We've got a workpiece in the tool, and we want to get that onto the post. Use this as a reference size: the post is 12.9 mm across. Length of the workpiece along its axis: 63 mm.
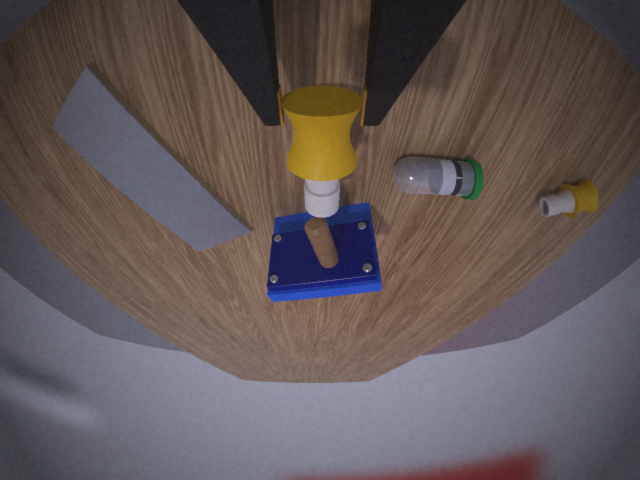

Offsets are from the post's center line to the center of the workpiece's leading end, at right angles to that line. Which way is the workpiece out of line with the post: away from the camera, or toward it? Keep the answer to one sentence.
It is out of line away from the camera.

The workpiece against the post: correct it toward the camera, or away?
toward the camera

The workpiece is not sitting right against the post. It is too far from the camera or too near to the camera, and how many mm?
Too far from the camera, by 8.3 mm.

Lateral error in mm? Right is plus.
7.1 mm

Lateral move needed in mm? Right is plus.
-7.1 mm

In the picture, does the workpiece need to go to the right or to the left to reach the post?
It needs to go to the left.

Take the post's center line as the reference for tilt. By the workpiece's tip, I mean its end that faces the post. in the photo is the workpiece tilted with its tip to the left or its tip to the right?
left

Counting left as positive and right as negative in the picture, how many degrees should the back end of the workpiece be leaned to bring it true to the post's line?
13°
